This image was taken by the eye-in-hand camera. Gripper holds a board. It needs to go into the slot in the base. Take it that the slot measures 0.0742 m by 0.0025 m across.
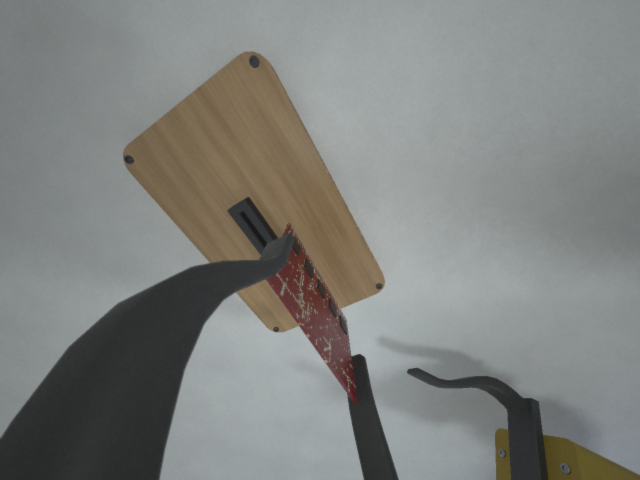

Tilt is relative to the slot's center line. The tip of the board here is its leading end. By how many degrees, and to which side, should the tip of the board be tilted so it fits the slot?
1.5° to the right
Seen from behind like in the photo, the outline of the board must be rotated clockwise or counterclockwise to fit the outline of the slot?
counterclockwise
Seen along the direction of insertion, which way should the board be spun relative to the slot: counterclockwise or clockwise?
It should be spun counterclockwise.
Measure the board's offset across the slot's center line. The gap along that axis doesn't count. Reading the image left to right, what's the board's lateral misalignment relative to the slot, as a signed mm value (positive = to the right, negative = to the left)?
+24 mm
